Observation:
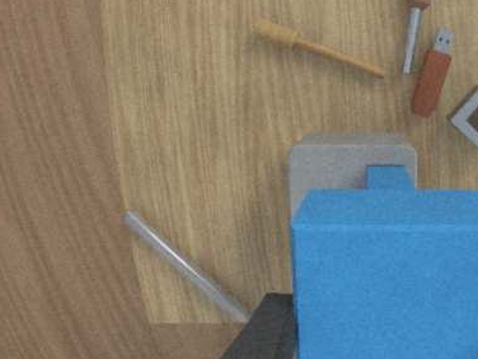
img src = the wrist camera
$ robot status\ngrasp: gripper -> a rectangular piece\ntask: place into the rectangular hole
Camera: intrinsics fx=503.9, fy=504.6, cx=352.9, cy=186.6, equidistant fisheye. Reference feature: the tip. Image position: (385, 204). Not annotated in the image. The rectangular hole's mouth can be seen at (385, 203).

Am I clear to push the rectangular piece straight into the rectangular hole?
Yes. It's lined up and straight, so slide it straight in.

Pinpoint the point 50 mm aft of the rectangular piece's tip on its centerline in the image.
(391, 239)

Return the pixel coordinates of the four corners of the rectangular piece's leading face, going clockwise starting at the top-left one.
(367, 165), (404, 166), (402, 241), (366, 241)

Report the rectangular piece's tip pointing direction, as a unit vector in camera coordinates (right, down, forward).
[0.02, -0.19, 0.98]

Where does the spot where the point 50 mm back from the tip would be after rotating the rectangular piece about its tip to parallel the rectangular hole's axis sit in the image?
(390, 241)

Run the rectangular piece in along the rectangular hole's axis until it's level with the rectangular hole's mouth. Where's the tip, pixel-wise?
(385, 203)
